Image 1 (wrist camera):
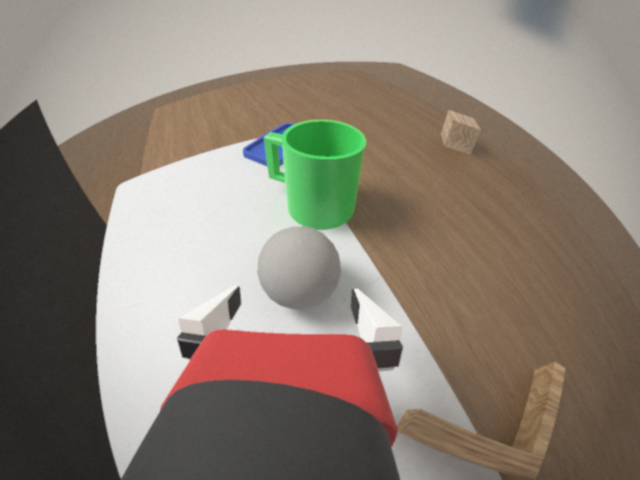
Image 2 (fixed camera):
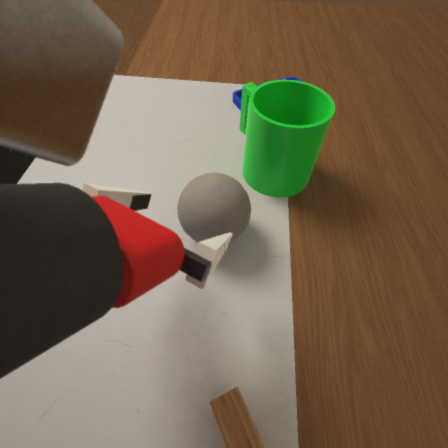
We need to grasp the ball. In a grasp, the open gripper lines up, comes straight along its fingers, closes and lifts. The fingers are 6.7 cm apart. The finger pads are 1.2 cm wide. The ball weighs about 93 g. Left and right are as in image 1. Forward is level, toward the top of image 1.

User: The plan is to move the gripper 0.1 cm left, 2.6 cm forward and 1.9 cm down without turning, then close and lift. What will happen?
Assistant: It slips out of the fingers as they lift.
